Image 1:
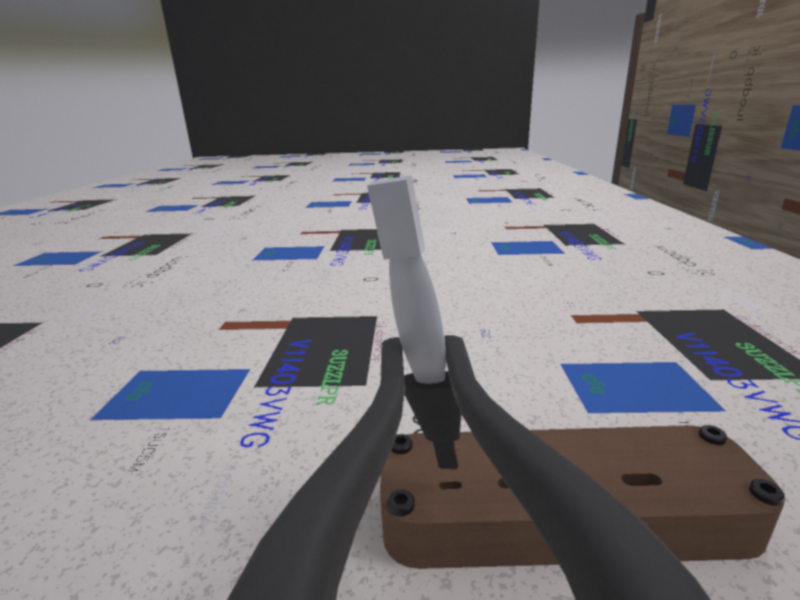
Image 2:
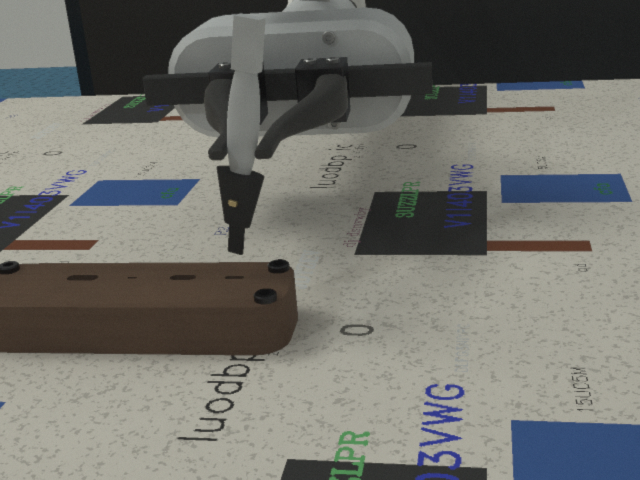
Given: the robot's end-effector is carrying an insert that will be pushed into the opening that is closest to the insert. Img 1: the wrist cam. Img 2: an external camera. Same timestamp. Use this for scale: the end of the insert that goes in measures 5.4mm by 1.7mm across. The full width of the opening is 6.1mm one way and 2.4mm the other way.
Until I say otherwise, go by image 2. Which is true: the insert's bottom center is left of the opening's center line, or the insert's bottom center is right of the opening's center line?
Right
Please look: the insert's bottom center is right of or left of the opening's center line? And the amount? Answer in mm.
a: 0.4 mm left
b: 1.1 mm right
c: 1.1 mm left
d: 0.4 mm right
b
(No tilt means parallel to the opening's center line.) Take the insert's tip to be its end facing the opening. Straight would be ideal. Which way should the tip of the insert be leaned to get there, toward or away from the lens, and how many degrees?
Toward the lens, 3°
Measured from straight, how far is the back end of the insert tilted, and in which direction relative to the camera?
3°, toward the camera
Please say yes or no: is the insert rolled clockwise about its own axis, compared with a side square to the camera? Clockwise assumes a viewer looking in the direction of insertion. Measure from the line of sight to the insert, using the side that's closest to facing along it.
Yes
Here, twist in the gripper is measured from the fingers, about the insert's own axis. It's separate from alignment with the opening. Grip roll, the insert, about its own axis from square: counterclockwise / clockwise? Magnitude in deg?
18° clockwise
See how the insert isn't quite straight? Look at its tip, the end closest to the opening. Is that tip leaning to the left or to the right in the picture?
Left
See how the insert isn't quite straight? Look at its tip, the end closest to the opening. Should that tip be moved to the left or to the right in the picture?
Right
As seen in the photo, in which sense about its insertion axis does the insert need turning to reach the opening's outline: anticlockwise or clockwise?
anticlockwise
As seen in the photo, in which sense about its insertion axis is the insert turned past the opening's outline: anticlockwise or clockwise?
clockwise
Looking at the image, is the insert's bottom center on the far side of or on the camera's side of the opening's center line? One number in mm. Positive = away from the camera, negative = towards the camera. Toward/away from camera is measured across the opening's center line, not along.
1.2
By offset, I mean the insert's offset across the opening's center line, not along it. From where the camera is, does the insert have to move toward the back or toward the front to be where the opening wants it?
front
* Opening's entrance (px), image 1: (450, 485)
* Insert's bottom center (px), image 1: (448, 466)
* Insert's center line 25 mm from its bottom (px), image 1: (431, 384)
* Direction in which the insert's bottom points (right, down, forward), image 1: [0.19, 0.90, 0.38]
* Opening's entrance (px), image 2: (234, 277)
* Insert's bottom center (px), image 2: (235, 252)
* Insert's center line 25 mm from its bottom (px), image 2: (240, 176)
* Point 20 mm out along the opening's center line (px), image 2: (227, 217)
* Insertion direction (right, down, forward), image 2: [0.07, 0.92, 0.38]
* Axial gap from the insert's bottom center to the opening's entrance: 7.7 mm
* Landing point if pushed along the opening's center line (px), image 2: (238, 275)
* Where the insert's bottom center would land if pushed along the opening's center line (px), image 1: (448, 489)
